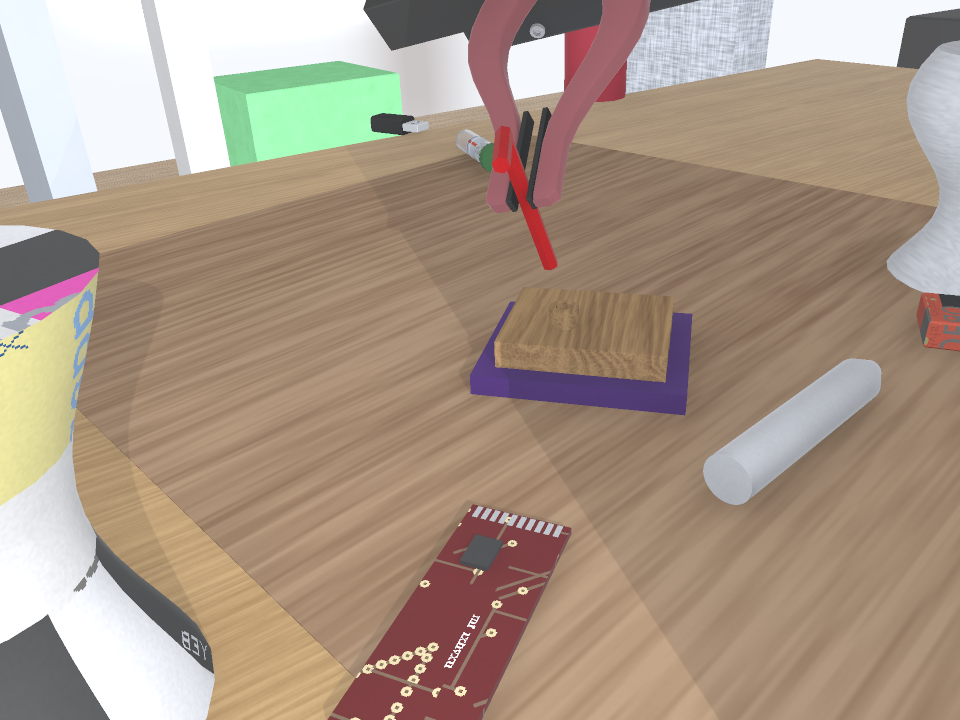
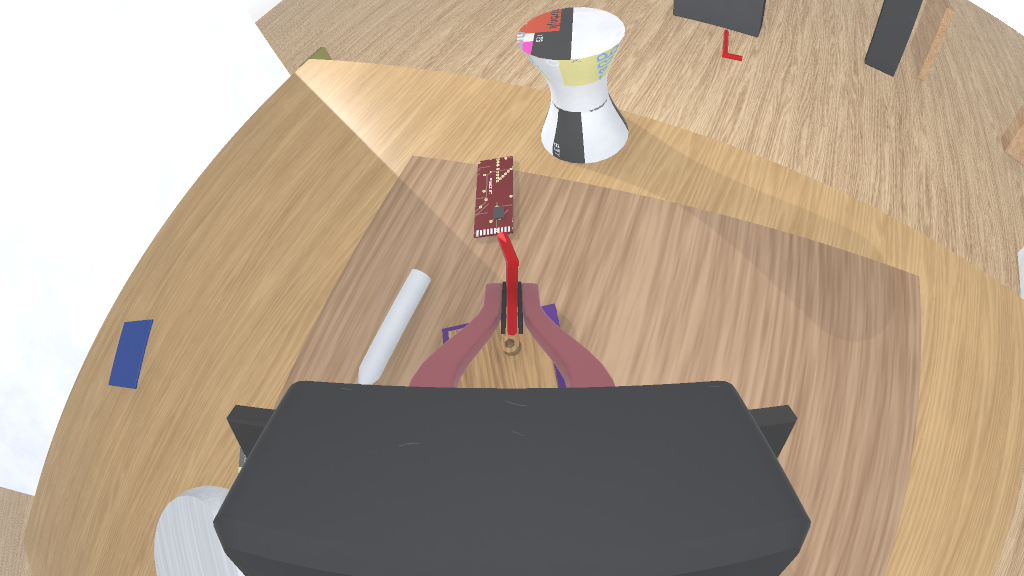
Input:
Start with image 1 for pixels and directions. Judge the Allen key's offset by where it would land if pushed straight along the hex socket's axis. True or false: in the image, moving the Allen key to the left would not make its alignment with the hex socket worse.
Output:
False

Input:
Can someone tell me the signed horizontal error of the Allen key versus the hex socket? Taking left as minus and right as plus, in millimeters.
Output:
-3.6 mm

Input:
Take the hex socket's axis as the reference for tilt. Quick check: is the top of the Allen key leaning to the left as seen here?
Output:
Yes.

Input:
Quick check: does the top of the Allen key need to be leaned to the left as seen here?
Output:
No.

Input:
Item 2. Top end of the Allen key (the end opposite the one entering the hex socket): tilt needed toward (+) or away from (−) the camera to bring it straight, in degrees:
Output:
-14°
